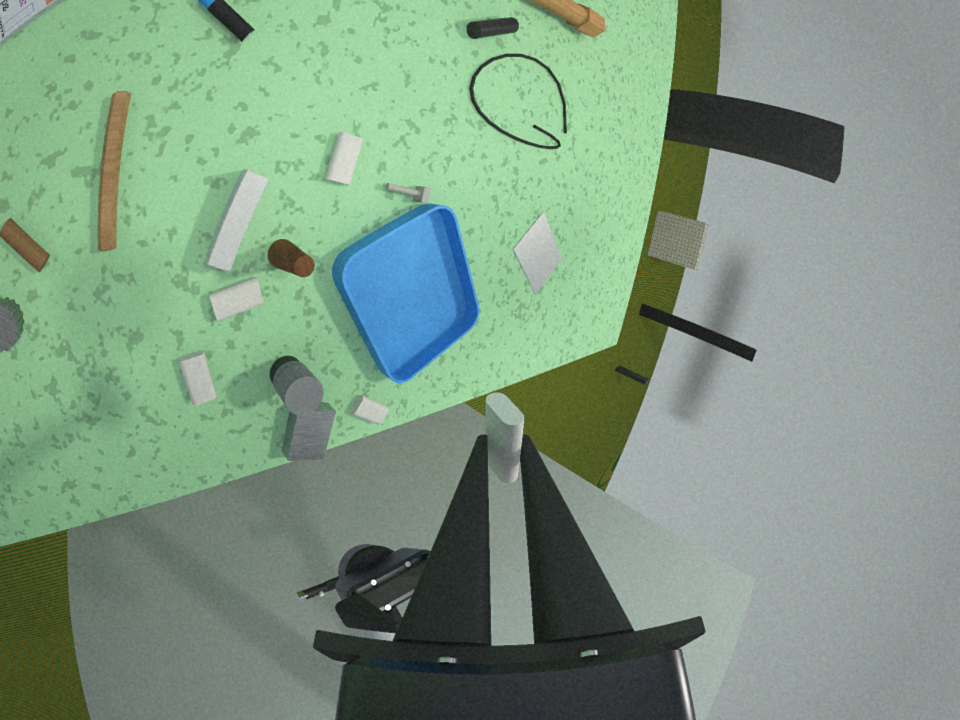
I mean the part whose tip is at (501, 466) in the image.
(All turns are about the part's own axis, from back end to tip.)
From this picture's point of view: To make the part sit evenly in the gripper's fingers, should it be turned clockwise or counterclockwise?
clockwise

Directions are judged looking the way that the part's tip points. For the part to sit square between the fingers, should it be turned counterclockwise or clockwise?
clockwise
